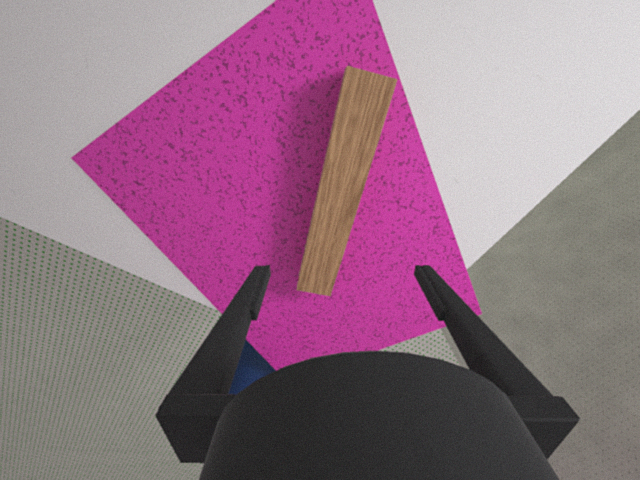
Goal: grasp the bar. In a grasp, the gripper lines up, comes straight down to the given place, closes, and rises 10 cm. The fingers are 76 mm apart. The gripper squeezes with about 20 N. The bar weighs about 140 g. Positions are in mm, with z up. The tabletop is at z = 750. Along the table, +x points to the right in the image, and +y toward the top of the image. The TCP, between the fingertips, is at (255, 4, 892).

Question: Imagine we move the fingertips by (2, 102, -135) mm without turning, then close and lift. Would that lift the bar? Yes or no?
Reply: No

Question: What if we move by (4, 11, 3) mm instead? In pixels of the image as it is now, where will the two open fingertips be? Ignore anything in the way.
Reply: (275, 255) and (428, 255)

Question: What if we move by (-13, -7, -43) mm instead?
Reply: (264, 241) and (374, 241)
